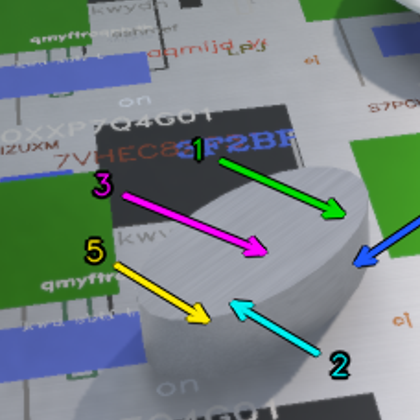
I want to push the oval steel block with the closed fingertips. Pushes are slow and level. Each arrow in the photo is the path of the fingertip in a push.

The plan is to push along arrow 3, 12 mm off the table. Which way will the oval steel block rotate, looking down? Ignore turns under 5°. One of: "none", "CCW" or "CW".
CW
